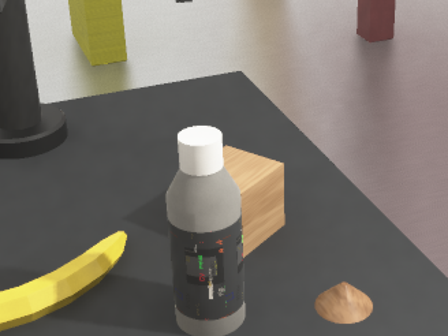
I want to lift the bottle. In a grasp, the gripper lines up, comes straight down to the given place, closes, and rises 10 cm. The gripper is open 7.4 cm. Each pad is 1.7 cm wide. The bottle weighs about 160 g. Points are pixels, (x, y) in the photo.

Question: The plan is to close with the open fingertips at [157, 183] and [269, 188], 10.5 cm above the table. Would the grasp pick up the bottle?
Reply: Yes.
